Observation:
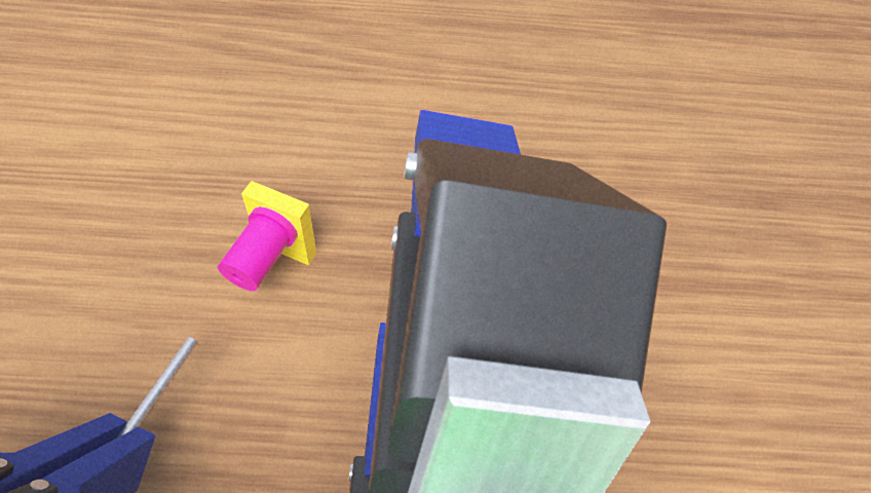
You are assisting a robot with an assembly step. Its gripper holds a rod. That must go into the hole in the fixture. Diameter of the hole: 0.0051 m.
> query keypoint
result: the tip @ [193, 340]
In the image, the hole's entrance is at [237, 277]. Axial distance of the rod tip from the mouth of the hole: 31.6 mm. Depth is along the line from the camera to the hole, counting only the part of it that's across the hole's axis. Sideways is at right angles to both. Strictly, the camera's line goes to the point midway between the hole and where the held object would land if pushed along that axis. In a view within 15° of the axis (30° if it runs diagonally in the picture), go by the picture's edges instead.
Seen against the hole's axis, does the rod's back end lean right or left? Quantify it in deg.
0°
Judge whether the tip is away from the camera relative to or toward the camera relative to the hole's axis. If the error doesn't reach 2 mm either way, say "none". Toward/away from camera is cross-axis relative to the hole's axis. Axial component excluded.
none
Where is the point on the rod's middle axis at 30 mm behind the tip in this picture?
[145, 407]
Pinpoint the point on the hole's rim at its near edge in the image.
[238, 276]
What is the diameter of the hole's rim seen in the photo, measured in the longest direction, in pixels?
12 px
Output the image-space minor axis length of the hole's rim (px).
4 px
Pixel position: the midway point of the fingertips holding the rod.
[123, 452]
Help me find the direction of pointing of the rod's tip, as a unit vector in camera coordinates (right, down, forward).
[0.39, -0.77, 0.51]
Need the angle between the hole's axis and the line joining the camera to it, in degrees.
71°
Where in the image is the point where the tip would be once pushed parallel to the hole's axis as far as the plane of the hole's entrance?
[237, 277]
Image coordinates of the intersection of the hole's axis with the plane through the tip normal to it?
[193, 340]
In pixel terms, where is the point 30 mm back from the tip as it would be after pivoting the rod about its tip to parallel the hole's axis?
[145, 407]
